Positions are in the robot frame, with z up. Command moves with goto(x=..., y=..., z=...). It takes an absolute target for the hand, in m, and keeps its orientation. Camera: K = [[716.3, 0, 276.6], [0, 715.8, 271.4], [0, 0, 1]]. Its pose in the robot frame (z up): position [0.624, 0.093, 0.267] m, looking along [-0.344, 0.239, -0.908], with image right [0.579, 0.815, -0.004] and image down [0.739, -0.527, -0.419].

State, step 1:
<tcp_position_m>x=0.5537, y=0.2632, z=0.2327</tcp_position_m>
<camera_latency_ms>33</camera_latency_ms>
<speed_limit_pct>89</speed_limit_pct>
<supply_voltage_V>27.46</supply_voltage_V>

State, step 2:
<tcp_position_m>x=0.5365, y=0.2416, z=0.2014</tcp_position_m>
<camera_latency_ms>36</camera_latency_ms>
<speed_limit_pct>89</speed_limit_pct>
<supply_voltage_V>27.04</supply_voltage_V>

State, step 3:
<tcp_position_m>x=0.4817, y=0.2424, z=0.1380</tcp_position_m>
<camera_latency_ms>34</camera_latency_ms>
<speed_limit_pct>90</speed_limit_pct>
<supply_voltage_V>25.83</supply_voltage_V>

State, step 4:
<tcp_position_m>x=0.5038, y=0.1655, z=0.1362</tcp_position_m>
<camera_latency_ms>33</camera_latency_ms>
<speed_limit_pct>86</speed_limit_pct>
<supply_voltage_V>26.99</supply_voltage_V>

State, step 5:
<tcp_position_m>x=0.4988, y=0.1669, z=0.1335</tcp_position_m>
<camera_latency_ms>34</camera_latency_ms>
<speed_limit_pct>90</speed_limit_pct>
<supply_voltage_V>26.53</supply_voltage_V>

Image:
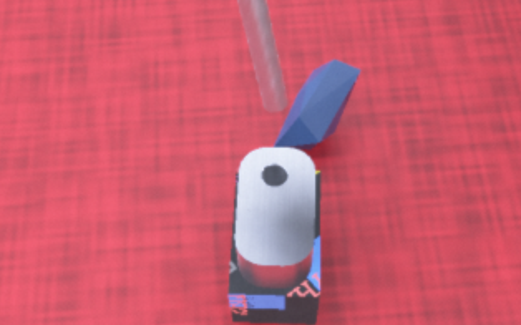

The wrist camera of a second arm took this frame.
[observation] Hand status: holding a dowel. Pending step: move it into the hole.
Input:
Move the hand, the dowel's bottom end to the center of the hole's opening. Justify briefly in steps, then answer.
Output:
Now at x=0.4988, y=0.1669, z=0.1335
Move by x=-0.0009, y=-0.0001, z=-0.0414
x: 0.4988 - 0.0009 = 0.4979
y: 0.1669 - 0.0001 = 0.1668
z: 0.1335 - 0.0414 = 0.0921
Final answer: goto(x=0.4979, y=0.1668, z=0.0921)
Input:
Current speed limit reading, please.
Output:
90%
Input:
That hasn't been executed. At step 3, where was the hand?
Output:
x=0.4817, y=0.2424, z=0.1380
